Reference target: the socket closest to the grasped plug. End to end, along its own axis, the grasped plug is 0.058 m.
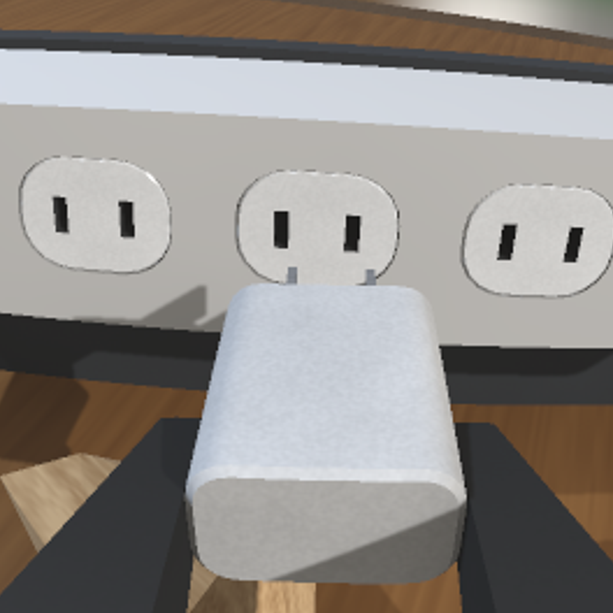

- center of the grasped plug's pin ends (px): [331, 284]
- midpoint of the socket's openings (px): [316, 232]
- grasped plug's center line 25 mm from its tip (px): [329, 368]
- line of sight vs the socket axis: 28°
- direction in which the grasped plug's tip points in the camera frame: [0.00, -0.35, 0.94]
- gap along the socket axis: 13.9 mm
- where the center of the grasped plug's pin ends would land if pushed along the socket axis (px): [332, 243]
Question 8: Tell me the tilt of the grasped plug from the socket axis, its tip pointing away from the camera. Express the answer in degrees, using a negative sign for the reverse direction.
3
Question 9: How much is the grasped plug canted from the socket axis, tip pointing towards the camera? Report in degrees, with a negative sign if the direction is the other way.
-3
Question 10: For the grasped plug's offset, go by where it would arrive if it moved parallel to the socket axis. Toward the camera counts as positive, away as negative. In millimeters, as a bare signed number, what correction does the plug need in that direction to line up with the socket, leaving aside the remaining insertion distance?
2.3
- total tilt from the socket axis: 3°
